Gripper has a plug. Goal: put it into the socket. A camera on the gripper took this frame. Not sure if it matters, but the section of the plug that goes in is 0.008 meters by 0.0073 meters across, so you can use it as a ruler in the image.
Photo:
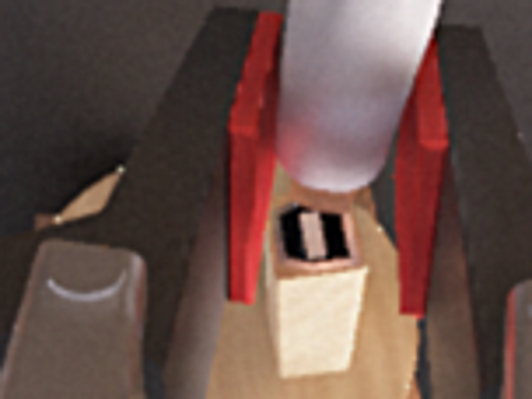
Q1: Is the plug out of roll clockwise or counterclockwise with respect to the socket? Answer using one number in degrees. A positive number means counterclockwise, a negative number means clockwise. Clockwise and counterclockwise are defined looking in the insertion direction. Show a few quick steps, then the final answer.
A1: Across its leading end, its midline runs from (291, 178) to (350, 185)
Matched to the socket, that would run from (291, 184) to (350, 178)
So it's rolled about 13° clockwise
=> -13
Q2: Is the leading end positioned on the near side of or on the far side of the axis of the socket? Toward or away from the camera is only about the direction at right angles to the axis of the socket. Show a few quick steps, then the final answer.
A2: Leading end at (320, 181), socket at (313, 232)
Gap along the axis ≈ 7.1 mm
Pushed straight in, it lands at (319, 207)
Its miss has a component of 25.6 px to the far side
Scale that way ≈ 6.94 px/mm
Offset = 25.6 / 6.94 = 3.7 mm
=> far side
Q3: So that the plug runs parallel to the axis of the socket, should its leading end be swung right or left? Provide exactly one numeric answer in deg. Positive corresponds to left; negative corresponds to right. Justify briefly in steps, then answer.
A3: Leading end at (320, 181)
30 mm back along its center line: (349, 57)
If it were straight, that would be at (331, 37)
The difference has a component of 19.3 px right
At about 10.4 px/mm, that's 19.3 / 10.4 = 1.9 mm
Its back end leans asin(1.9 / 30) = 4° that way, so its leading end points left
=> -4
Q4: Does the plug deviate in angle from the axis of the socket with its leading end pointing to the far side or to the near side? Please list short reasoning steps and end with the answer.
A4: If it were straight, the plug would be seen about 28° from end-on
It's seen about 24° from end-on
Its back end leans 28 - 24 = 4° to the near side, so its leading end points to the far side
=> far side
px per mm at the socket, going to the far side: 7.0
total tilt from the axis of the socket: 5 degrees
